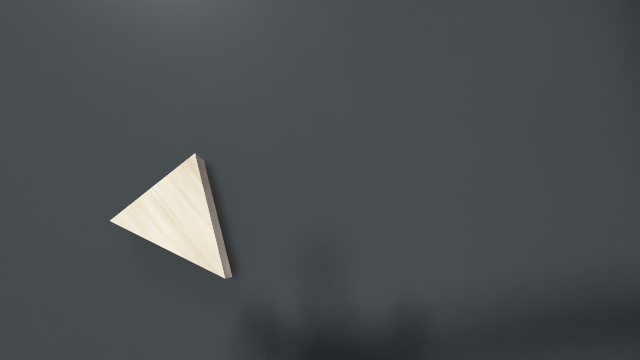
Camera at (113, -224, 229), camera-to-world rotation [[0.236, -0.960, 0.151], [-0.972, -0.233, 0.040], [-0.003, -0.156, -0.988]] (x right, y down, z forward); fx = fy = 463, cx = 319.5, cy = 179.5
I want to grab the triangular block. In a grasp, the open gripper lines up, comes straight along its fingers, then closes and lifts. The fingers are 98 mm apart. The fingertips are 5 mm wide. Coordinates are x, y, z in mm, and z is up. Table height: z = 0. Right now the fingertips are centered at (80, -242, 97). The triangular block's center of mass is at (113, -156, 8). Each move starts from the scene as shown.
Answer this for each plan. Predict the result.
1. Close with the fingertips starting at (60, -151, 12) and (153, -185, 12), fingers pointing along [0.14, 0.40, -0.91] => It's held firmly, and lifts cleanly.
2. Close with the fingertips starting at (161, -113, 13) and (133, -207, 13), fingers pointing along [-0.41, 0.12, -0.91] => The fingers miss it, and close on air.
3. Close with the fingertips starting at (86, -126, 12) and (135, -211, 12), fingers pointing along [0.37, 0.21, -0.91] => It's held firmly, and lifts cleanly.
